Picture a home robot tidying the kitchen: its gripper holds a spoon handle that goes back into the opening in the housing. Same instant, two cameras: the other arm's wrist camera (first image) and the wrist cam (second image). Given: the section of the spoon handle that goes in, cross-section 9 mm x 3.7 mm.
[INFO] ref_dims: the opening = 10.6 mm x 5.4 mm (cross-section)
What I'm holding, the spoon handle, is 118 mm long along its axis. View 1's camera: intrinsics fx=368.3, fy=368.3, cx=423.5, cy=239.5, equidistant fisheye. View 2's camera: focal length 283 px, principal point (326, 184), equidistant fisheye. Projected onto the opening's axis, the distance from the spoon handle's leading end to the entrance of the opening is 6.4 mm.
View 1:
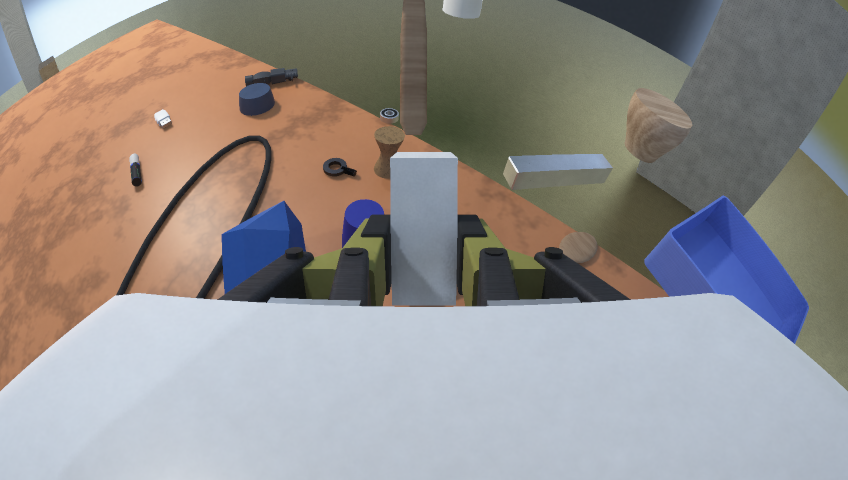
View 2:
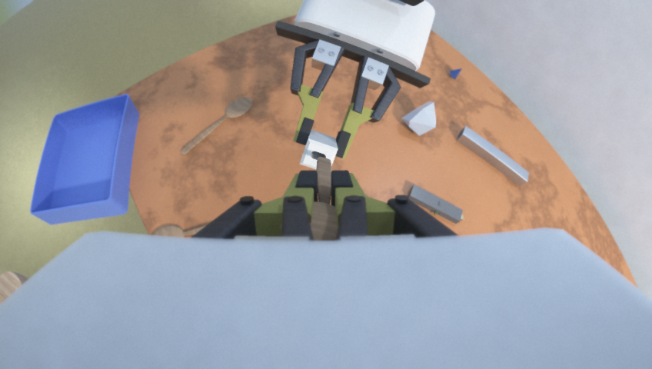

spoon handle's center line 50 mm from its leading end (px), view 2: (324, 183)
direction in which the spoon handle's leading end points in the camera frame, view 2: [-0.01, -0.32, 0.95]
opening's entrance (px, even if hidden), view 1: (424, 153)
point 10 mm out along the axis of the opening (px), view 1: (424, 124)
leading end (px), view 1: (413, 134)
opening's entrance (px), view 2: (318, 156)
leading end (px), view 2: (324, 159)
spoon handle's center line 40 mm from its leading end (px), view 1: (413, 24)
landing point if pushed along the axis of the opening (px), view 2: (324, 157)
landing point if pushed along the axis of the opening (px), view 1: (413, 153)
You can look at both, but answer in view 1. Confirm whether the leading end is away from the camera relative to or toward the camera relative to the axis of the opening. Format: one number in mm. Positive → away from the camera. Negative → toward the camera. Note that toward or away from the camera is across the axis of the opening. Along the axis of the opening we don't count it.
-0.8
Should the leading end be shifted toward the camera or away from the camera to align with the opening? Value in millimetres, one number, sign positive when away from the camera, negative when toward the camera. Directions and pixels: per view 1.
+0.8
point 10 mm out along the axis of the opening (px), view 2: (318, 159)
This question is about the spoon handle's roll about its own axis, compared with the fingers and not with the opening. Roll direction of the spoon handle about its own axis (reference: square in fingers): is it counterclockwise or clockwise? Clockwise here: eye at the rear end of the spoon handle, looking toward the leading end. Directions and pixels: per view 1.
clockwise
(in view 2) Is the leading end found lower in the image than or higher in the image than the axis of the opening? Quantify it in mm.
lower, 0.5 mm
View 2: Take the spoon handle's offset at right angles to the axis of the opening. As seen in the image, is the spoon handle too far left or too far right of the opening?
Too far right
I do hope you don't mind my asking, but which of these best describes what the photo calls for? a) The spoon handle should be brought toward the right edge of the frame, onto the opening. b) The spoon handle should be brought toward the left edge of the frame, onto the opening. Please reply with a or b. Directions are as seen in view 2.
b
